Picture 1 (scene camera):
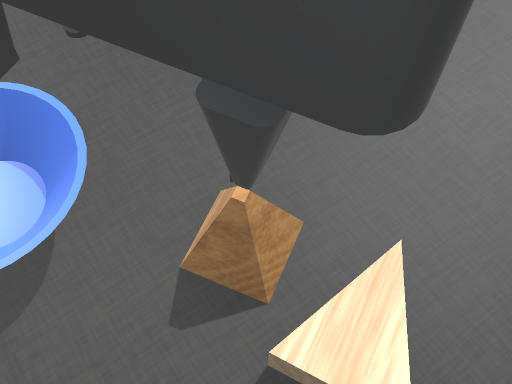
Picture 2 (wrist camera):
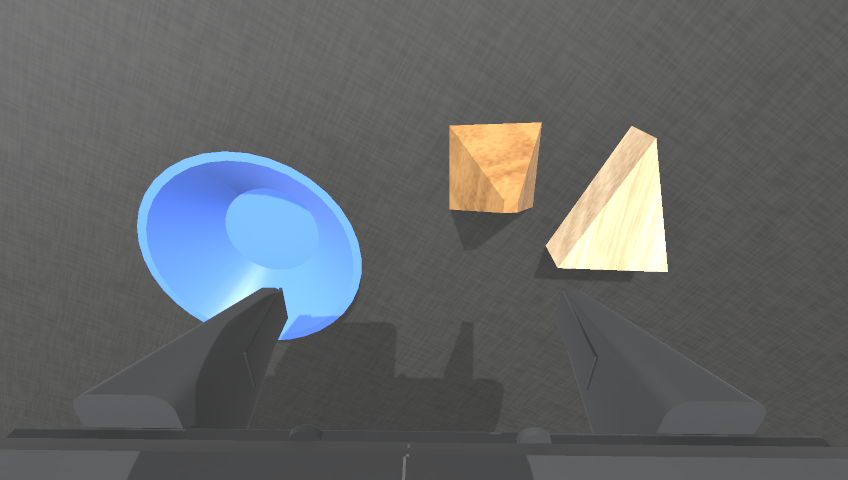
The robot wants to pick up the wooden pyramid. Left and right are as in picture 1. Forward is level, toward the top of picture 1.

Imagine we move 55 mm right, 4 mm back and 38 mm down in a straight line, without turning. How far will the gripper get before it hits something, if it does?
All the way
